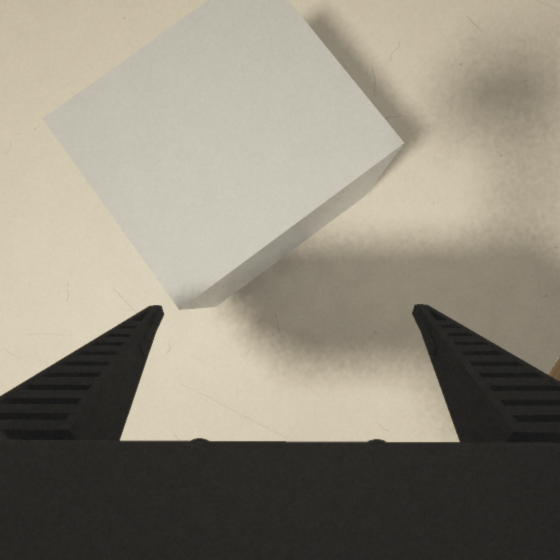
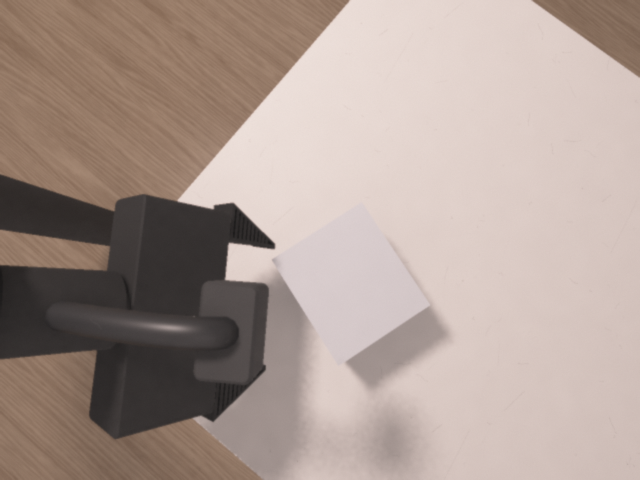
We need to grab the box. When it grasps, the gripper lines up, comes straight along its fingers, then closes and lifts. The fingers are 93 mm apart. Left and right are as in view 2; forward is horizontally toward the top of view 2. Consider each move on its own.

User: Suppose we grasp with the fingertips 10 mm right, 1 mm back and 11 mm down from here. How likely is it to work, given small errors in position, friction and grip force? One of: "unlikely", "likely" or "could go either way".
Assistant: unlikely

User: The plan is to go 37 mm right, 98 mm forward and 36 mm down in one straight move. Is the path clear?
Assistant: No

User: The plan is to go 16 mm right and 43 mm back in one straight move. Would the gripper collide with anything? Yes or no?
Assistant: Yes

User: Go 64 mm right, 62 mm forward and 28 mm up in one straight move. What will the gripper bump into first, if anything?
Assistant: Nothing

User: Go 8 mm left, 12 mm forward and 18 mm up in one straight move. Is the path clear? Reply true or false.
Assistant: true
